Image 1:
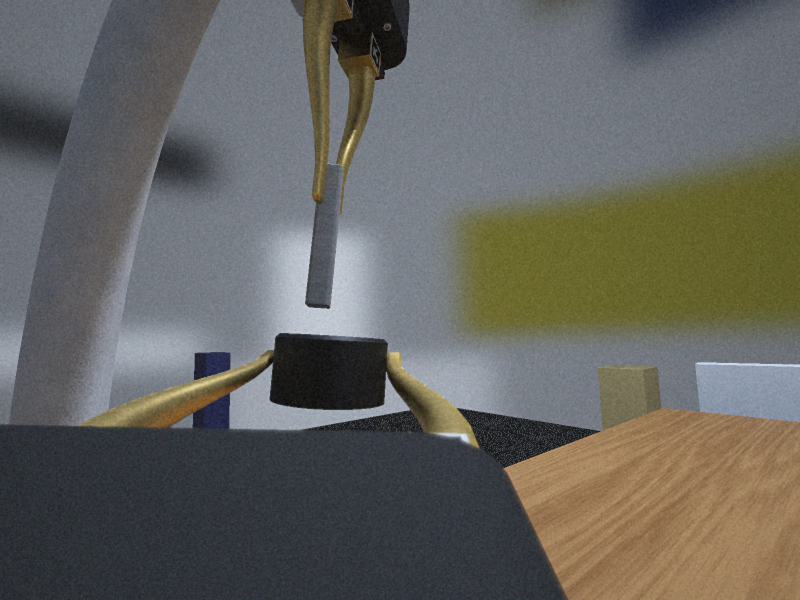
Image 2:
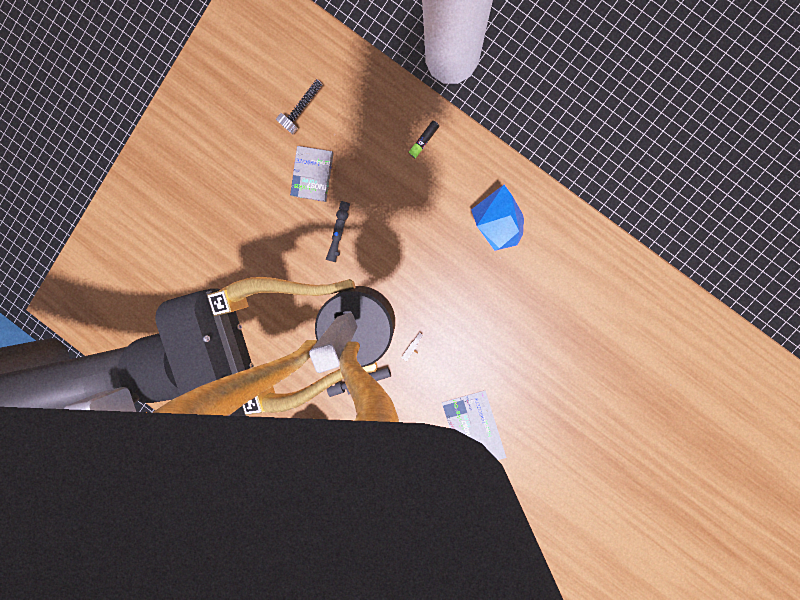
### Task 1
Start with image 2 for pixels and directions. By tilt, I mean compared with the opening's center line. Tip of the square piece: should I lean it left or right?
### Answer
Right.
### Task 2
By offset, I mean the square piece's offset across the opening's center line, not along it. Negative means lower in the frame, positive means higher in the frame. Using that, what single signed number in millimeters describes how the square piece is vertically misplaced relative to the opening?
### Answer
+1.7 mm
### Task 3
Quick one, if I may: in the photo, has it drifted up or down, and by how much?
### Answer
Up, 1.7 mm
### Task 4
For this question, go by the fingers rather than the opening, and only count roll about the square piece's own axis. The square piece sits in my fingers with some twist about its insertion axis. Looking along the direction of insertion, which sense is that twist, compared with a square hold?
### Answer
Counterclockwise
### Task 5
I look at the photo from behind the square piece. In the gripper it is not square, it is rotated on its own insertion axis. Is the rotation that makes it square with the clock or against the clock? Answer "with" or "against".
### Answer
with
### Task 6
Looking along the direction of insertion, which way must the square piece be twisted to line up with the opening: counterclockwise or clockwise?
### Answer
clockwise
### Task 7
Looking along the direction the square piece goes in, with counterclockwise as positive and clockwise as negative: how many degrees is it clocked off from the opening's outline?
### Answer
12°
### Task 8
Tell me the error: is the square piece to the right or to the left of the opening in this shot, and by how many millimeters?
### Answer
To the right, 4.4 millimeters
